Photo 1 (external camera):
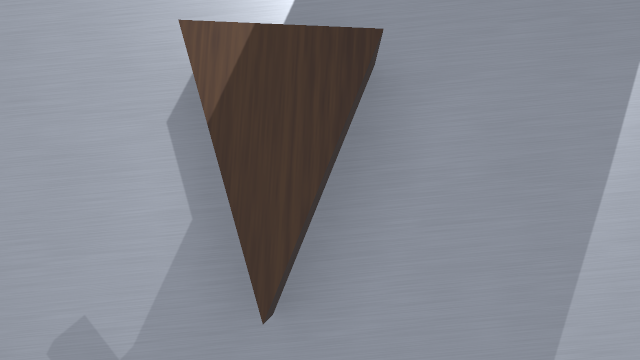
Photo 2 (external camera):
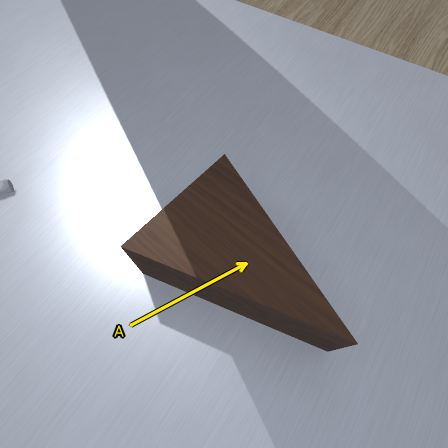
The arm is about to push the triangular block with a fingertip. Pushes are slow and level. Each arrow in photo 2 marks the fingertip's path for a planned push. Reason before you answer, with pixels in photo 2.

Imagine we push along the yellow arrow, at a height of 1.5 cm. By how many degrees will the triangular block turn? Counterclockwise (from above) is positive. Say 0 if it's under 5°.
Center of mass: (227, 254)
Path: (131, 324) to (246, 263)
Looking along the push, its line passes 0.8 cm right of the center of mass.
Pushing on the right turns it counterclockwise.
Answer: 23
